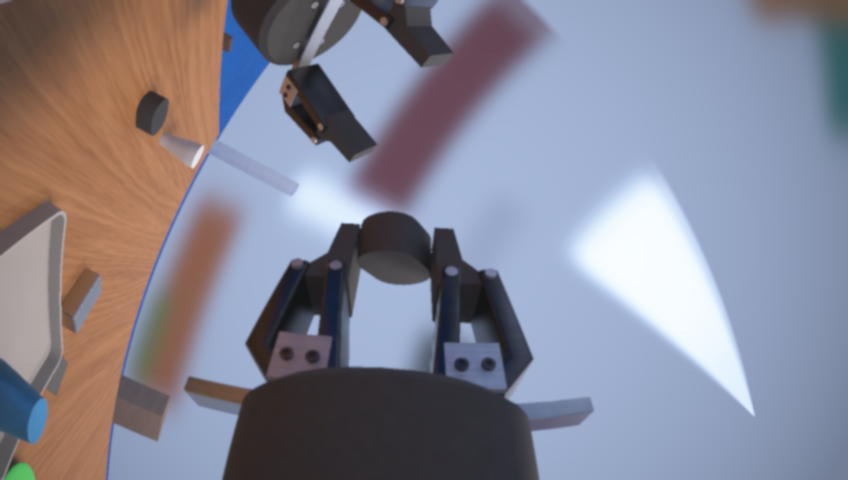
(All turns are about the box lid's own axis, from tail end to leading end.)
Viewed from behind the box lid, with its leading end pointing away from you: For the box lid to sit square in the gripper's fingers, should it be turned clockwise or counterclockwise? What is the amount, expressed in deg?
Clockwise, 28 deg
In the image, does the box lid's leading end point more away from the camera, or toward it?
Away
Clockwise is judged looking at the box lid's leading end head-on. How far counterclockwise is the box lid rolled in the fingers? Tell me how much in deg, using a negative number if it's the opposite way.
-28
